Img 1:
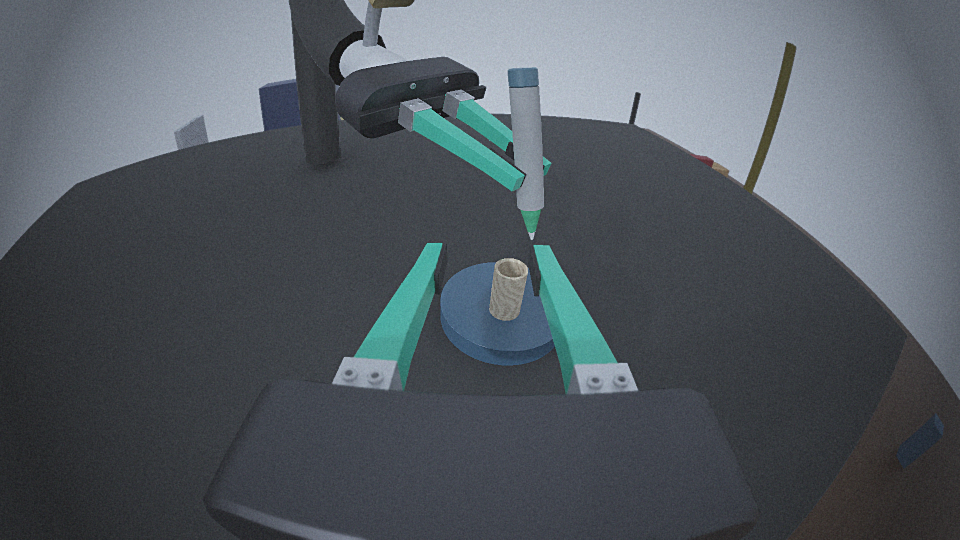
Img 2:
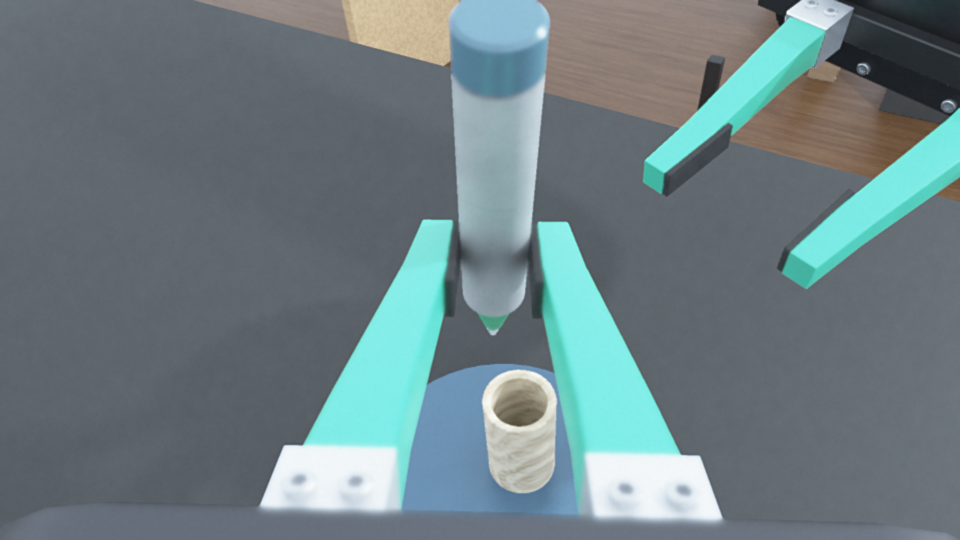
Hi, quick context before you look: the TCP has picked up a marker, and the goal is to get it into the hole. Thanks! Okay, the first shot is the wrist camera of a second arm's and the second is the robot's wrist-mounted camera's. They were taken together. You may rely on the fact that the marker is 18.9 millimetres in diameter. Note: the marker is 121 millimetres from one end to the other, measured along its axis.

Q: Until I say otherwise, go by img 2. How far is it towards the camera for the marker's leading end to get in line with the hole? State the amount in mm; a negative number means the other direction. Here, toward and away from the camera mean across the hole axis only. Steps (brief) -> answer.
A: Img 2: bottom at [492, 332], hole at [519, 399]
Img 1: bottom at [531, 239], hole at [511, 268]
Let g be the gap along the axis, d the offset away from img 2's camera, and s the offset to the right in img 2
s ≈ -7.7 mm
In img 2 it looks 22.4 mm out along the axis: 0.55 g + 0.83 d + 0.02 s = 22.4
In img 1 it looks 23.3 mm out along the axis: 0.8 g - 0.3 d - 0.52 s = 23.3
Solving: g = 27.5 mm, d = 9.0 mm
=> 9.0
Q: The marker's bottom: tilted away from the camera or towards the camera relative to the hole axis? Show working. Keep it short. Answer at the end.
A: If it were straight, the marker would be seen about 39° from end-on
It's seen about 29° from end-on
Its upper end leans 39 - 29 = 10° towards the camera, so its bottom points away from the camera
=> Away
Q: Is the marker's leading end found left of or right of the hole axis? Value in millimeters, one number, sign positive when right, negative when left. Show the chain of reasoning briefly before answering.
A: Bottom at [492, 332], hole at [519, 399]
Gap along the axis ≈ 27.5 mm
Pushed straight in, it lands at [496, 380]
Its miss has a component of 21.3 px left
Scale that way ≈ 2.76 px/mm
Offset = 21.3 / 2.76 = 7.7 mm
=> -7.7
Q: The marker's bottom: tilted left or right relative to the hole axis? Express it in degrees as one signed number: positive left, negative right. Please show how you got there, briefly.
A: Bottom at [492, 332]
50 mm back along its center line: [494, 244]
If it were straight, that would be at [484, 220]
The difference has a component of 9.4 px right
At about 3.58 px/mm, that's 9.4 / 3.58 = 2.6 mm
Its upper end leans asin(2.6 / 50) = 3° that way, so its bottom points left
=> 3
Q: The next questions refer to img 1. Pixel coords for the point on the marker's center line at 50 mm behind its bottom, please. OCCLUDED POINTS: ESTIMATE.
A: [529, 174]
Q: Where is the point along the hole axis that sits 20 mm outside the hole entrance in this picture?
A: [514, 246]
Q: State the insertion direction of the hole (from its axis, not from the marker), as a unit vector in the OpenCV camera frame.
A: [-0.07, 0.78, 0.62]
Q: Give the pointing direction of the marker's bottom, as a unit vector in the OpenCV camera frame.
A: [0.10, 0.83, 0.55]
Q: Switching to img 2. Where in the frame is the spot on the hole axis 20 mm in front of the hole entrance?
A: [517, 366]
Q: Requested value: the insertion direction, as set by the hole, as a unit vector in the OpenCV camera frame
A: [0.06, 0.70, 0.71]
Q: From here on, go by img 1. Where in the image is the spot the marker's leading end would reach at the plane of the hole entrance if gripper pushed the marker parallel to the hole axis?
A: [526, 268]
